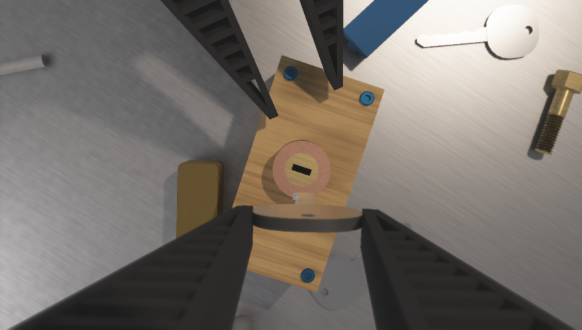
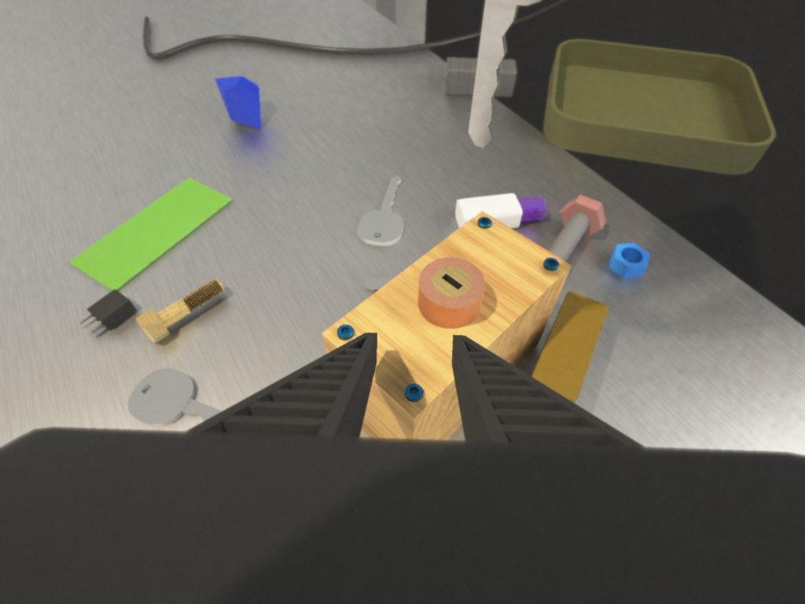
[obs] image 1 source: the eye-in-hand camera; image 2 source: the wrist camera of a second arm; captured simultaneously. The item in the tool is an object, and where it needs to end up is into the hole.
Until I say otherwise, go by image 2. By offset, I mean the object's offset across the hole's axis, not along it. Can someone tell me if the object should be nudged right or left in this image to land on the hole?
It should be nudged left.
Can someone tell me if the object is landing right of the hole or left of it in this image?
It's landing right of it.
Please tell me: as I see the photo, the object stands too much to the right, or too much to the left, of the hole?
Too much to the right
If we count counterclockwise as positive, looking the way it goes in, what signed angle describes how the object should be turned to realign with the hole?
-17°
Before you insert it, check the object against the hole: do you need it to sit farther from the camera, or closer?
Closer
